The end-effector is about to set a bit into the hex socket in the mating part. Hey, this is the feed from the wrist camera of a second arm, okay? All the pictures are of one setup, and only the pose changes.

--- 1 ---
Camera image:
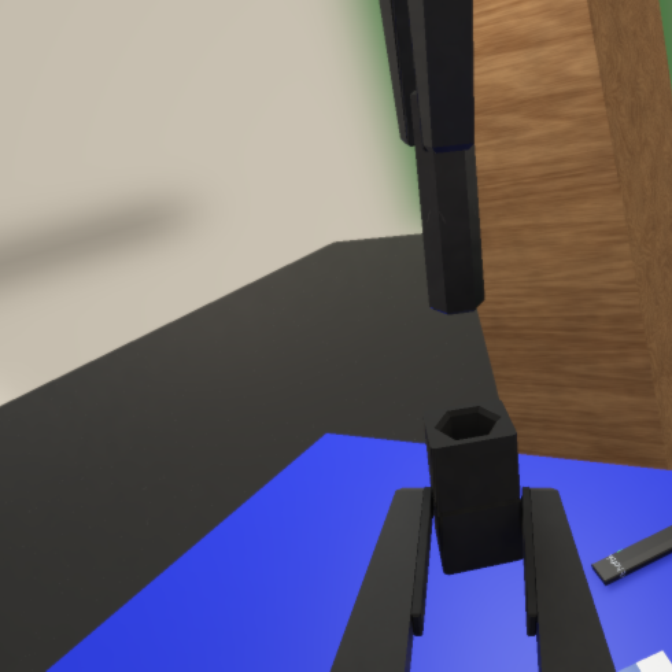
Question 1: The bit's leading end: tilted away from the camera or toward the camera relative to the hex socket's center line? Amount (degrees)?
Toward, 0.2 deg
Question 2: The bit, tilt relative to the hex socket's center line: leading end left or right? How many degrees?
Left, 0.4 deg
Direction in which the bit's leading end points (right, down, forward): [0.06, 0.96, 0.27]

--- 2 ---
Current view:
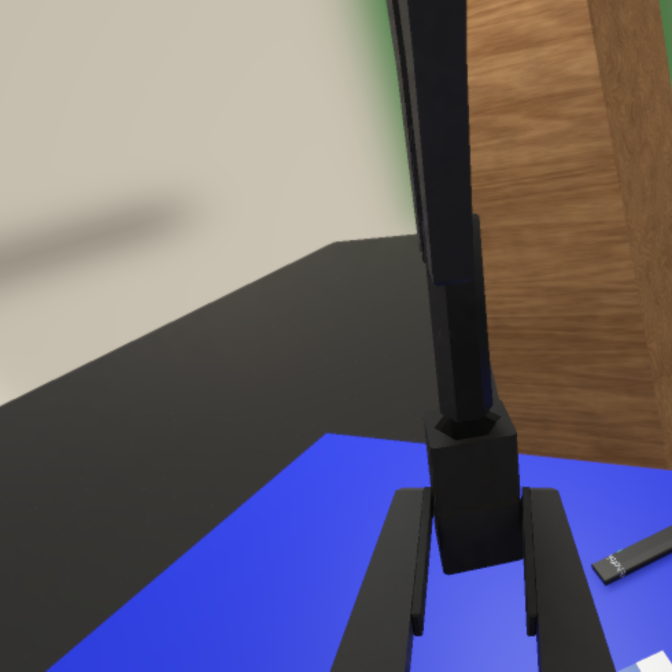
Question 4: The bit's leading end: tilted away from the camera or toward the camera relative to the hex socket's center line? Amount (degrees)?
0.0 deg
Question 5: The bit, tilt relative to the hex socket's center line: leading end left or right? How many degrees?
0.0 deg
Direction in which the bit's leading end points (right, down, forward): [0.07, 0.96, 0.27]

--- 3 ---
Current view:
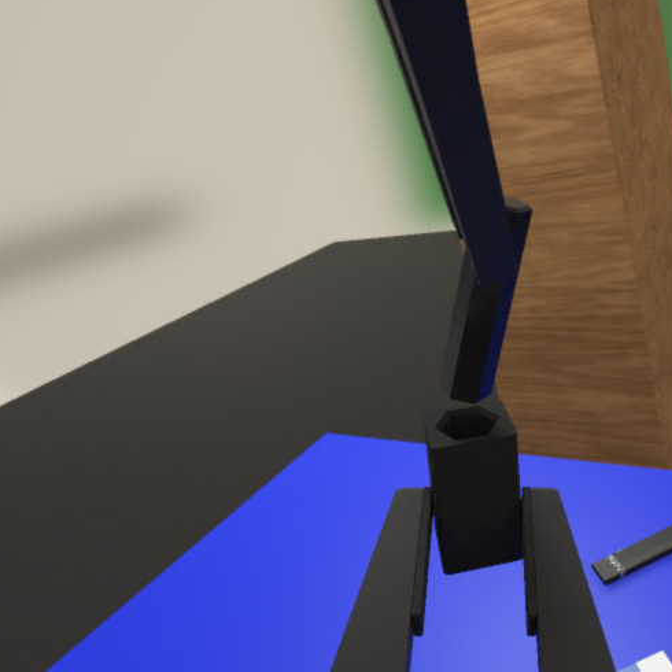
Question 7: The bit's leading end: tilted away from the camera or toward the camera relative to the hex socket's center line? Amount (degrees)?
Away, 3.7 deg
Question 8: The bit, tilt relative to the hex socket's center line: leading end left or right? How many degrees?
Left, 14.8 deg
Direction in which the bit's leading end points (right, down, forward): [-0.20, 0.93, 0.31]

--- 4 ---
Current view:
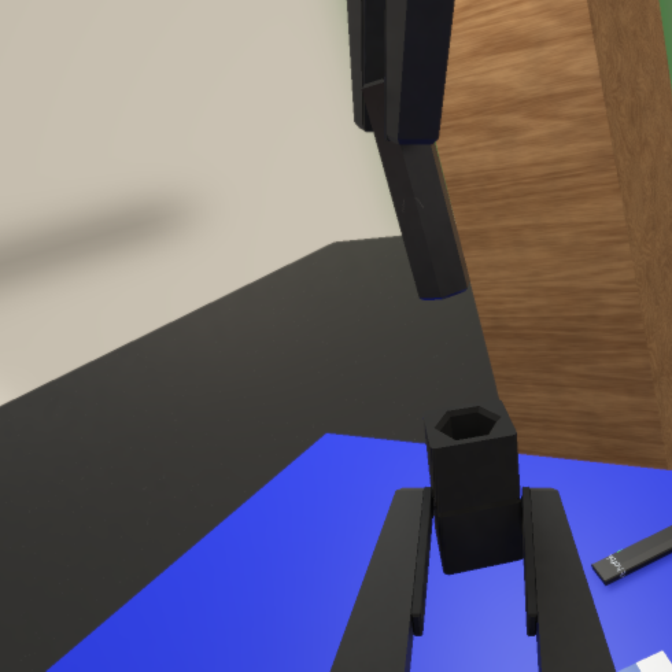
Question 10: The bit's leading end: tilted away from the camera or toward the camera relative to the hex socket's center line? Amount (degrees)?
Toward, 2.9 deg
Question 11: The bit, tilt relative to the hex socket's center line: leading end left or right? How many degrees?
Right, 9.4 deg
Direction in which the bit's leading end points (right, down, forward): [0.23, 0.95, 0.23]

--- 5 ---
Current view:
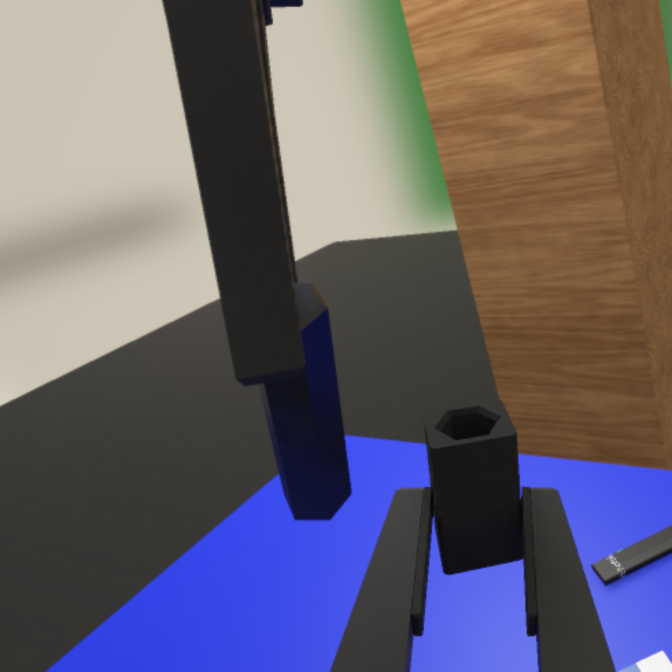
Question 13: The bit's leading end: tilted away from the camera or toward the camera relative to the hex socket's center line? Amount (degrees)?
Away, 21.0 deg
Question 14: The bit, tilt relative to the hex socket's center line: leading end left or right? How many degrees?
Left, 2.4 deg
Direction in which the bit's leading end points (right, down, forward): [-0.05, 0.81, 0.58]

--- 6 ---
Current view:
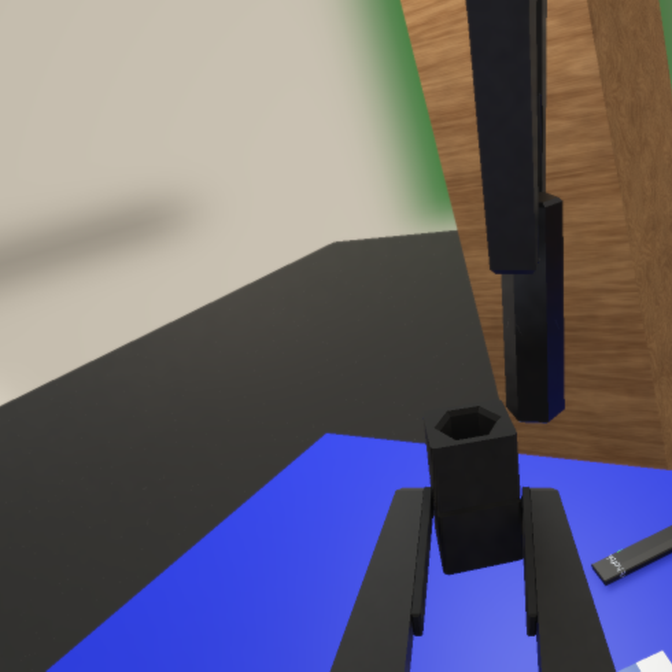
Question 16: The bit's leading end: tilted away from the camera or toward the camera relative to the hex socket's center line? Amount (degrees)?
Away, 1.9 deg
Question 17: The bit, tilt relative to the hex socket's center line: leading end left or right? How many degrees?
Left, 1.4 deg
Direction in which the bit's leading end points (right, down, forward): [0.04, 0.95, 0.30]

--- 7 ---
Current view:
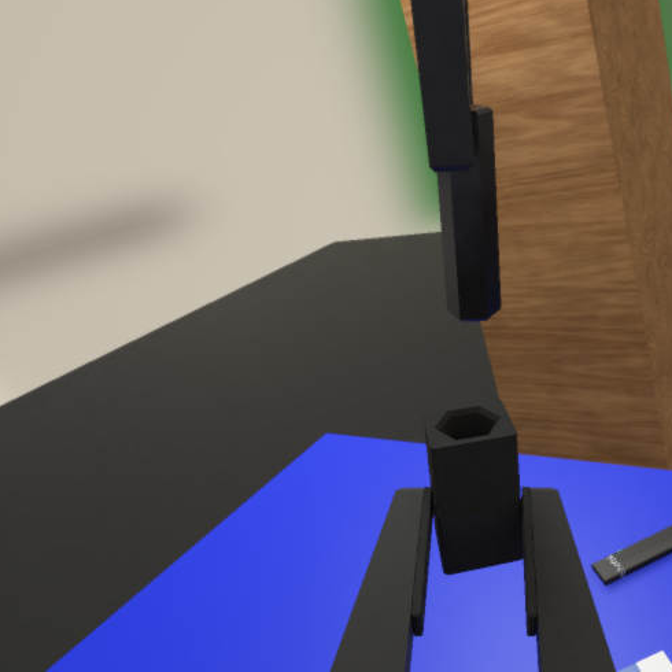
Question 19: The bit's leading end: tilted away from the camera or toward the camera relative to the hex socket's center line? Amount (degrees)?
Away, 5.9 deg
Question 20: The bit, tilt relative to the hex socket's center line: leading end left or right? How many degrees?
Left, 0.9 deg
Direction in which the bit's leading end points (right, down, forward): [0.04, 0.93, 0.37]

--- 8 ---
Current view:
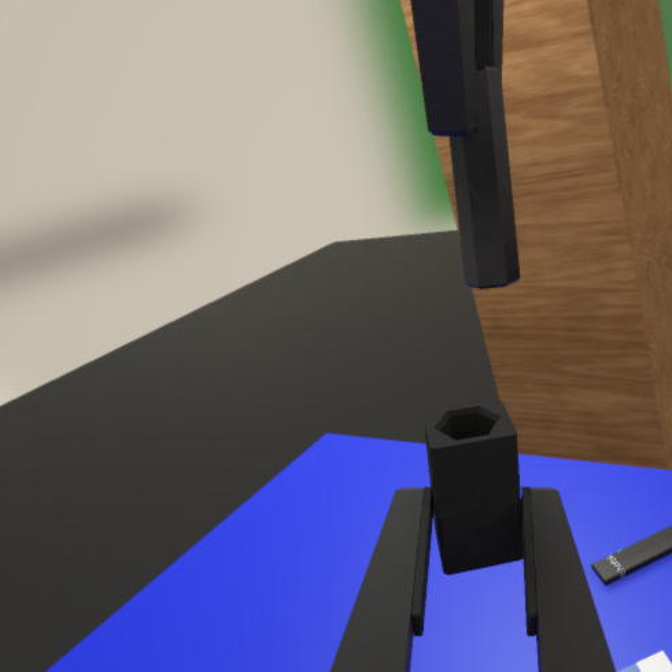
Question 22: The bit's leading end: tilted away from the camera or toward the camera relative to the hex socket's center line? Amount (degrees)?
Toward, 7.1 deg
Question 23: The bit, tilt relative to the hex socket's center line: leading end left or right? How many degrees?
Right, 1.6 deg
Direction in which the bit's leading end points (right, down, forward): [0.10, 0.98, 0.15]
